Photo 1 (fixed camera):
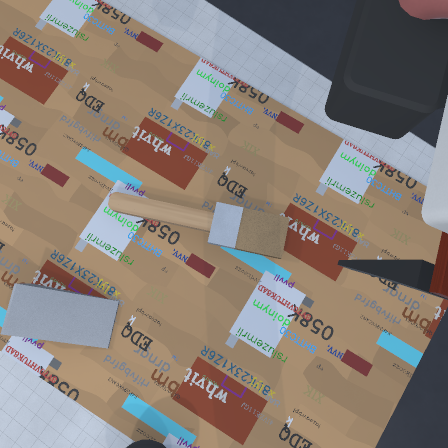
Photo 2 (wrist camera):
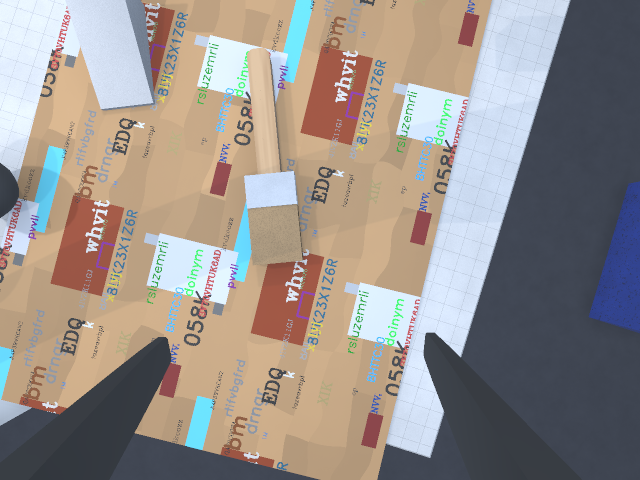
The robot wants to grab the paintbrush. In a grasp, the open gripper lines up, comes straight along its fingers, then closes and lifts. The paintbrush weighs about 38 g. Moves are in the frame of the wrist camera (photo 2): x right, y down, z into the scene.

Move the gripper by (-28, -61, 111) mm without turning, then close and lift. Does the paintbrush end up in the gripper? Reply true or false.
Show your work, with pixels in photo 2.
Open fingertips: (204, 215) and (336, 212)
Their height above the table: 26 mm
Way in: clear.
Between the pads: nothing. They close 13 mm short of it.
Answer: false

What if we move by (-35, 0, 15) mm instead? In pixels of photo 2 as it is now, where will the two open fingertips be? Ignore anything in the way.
(105, 335) and (332, 331)

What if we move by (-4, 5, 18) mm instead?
(181, 343) and (402, 339)

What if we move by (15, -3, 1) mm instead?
(210, 339) and (463, 335)

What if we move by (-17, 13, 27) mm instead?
(161, 354) and (369, 350)
